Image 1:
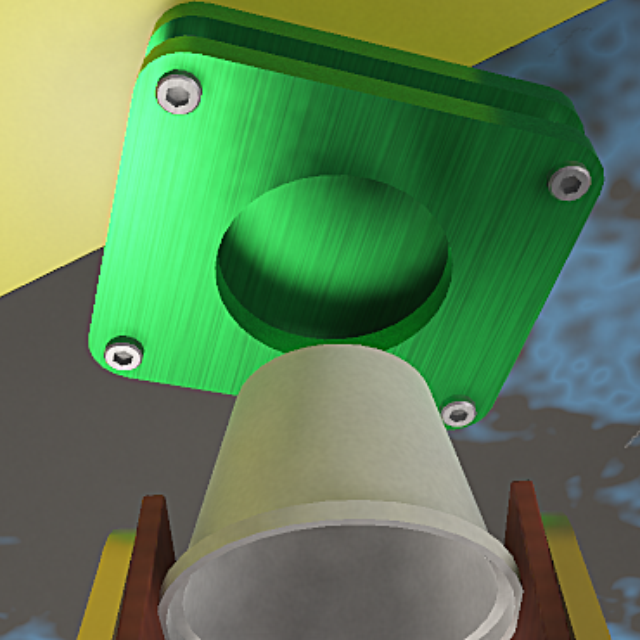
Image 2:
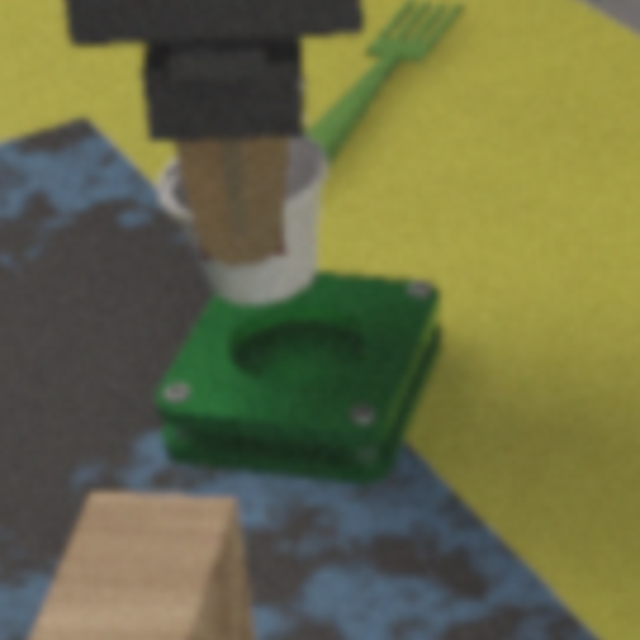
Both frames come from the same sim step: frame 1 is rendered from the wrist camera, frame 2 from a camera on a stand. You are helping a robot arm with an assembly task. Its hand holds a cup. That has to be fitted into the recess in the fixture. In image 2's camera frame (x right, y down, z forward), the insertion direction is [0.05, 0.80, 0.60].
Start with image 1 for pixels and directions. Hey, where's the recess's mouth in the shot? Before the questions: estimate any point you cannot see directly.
(334, 274)
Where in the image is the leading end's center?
(334, 410)
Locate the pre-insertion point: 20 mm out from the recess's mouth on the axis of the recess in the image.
(337, 374)
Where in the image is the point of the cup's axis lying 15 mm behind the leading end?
(338, 514)
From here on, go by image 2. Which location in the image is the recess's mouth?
(297, 342)
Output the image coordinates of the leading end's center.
(264, 272)
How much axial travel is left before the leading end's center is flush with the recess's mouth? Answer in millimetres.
20 mm
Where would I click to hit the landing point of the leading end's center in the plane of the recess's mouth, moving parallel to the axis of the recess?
(272, 343)
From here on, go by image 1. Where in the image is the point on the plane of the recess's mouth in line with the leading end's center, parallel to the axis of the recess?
(331, 306)
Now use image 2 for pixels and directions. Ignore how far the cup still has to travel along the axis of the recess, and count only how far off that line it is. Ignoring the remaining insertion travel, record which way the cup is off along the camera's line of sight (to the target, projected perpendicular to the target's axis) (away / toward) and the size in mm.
Away, 1 mm
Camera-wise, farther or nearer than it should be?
Farther
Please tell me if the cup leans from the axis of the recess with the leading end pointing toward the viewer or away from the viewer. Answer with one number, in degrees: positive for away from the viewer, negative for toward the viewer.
0.2
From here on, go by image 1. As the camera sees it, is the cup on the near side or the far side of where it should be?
the far side
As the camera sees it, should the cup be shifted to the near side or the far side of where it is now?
the near side
